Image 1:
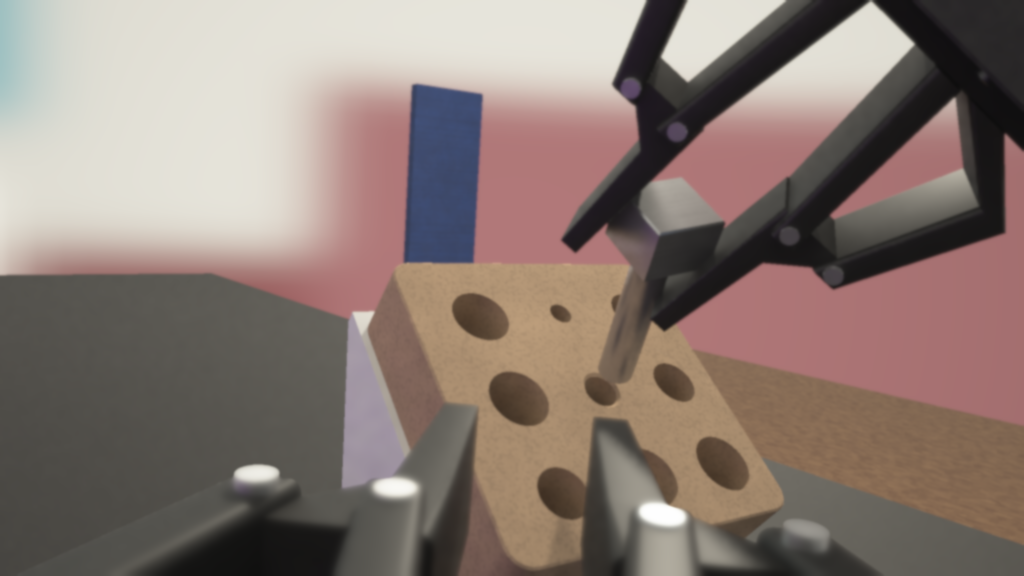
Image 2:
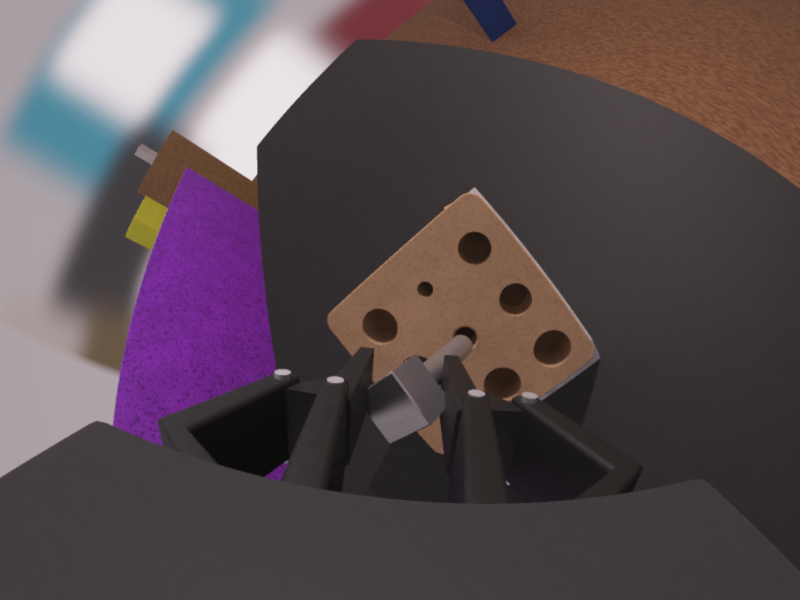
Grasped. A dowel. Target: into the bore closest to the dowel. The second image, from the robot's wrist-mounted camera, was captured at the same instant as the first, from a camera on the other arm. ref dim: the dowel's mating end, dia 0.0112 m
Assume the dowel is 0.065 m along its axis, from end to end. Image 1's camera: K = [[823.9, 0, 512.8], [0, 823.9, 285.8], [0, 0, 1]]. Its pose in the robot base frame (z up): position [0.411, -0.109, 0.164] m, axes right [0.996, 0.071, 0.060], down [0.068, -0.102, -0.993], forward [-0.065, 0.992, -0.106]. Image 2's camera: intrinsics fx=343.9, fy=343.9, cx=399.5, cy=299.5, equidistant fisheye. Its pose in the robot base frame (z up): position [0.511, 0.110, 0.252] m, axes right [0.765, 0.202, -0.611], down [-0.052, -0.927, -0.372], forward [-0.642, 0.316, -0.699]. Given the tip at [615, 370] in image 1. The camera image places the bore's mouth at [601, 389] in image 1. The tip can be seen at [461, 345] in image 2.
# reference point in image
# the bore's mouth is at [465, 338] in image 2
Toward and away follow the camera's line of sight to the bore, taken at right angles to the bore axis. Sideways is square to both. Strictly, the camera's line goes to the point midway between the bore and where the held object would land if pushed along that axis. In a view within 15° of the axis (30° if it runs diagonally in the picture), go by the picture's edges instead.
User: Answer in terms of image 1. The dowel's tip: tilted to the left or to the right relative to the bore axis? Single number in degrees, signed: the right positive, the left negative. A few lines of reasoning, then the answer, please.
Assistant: Tip at [615, 370]
50 mm back along its center line: [656, 248]
If it were straight, that would be at [703, 260]
The difference has a component of 43.9 px to the left
At about 3.66 px/mm, that's 43.9 / 3.66 = 12.0 mm
Its back end leans asin(12.0 / 50) = 14° that way, so its tip points to the right
Final answer: 14
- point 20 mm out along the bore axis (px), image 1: [632, 351]
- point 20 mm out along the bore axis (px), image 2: [461, 351]
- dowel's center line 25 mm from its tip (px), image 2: [440, 365]
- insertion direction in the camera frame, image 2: [0.26, -0.18, 0.95]
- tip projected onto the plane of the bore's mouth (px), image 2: [463, 339]
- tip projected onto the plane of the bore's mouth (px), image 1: [599, 389]

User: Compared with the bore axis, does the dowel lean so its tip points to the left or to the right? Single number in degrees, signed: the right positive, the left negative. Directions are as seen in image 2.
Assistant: 14

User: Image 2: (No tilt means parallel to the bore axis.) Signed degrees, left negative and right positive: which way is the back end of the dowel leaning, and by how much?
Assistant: -14°
